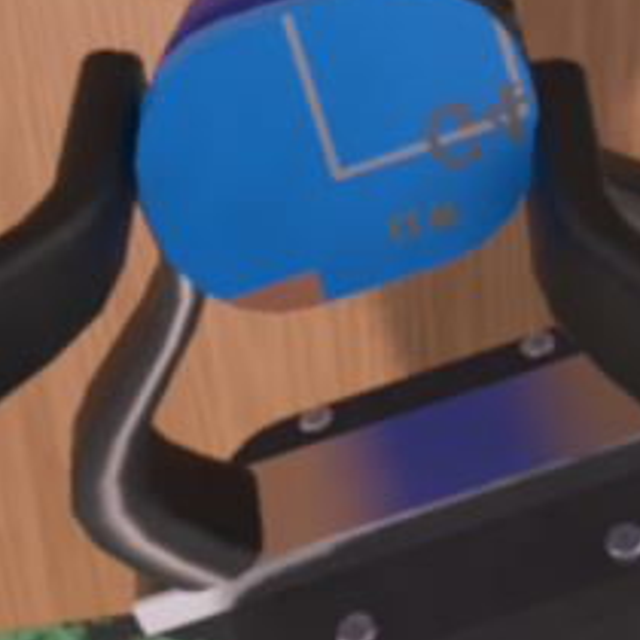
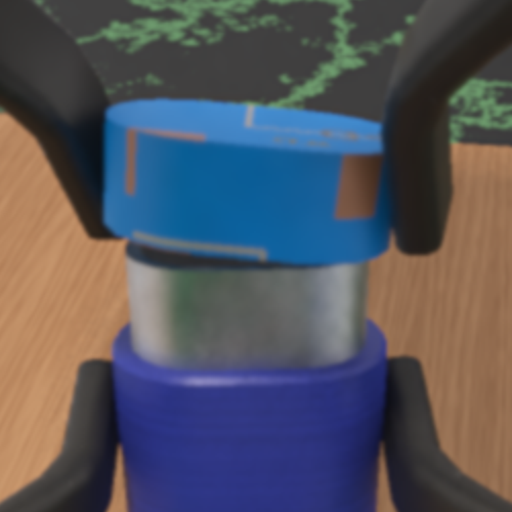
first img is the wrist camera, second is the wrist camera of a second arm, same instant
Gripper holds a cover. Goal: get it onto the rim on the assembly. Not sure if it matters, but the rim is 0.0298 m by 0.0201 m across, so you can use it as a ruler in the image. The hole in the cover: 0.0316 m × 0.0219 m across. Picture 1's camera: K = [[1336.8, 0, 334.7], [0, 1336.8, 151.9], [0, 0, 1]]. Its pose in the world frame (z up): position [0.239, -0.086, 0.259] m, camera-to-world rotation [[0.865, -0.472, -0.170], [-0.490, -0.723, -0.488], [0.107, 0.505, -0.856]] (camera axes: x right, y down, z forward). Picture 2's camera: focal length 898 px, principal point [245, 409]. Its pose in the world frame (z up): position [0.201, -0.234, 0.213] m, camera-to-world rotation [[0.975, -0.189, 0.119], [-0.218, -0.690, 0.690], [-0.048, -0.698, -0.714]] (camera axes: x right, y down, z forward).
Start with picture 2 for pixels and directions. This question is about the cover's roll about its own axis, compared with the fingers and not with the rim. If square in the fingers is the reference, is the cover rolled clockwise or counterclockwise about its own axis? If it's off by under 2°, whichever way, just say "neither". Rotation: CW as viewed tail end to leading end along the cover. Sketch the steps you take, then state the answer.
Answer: Across its leading end, its midline runs from [106, 214] to [389, 241]
Square in the fingers, that would run from [120, 203] to [386, 254]
So it's rolled about 18° counterclockwise
So: Counterclockwise
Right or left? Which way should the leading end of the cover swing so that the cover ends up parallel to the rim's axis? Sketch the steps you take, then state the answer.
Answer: Leading end at [248, 227]
10 mm back along its center line: [255, 143]
If it were straight, that would be at [246, 143]
The difference has a component of 8.9 px right
At about 8.62 px/mm, that's 8.9 / 8.62 = 1.0 mm
Its tail end leans asin(1.0 / 10) = 6° that way, so its leading end points left
So: Right
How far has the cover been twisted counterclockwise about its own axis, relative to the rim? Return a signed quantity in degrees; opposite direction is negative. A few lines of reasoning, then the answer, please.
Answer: Across its leading end, its midline runs from [106, 214] to [389, 241]
Matched to the rim, that would run from [105, 216] to [388, 239]
So it's rolled about 3° clockwise
So: -3
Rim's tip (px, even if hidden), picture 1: [321, 122]
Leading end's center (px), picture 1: [323, 126]
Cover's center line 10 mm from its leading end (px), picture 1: [338, 145]
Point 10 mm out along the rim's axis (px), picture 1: [325, 145]
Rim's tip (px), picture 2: [247, 243]
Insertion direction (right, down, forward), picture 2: [0.02, 0.88, 0.47]
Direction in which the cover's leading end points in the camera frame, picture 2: [-0.09, 0.88, 0.46]
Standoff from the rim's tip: 1.9 mm
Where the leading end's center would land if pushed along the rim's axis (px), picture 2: [248, 243]
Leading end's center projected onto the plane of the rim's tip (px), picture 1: [322, 122]
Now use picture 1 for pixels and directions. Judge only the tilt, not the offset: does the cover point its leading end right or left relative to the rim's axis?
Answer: Left
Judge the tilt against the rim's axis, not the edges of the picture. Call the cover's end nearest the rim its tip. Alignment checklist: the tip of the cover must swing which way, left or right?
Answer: right
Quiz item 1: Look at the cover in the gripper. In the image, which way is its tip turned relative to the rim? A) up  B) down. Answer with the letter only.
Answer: B
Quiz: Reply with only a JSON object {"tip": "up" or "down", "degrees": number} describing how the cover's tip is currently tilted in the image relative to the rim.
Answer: {"tip": "down", "degrees": 2}
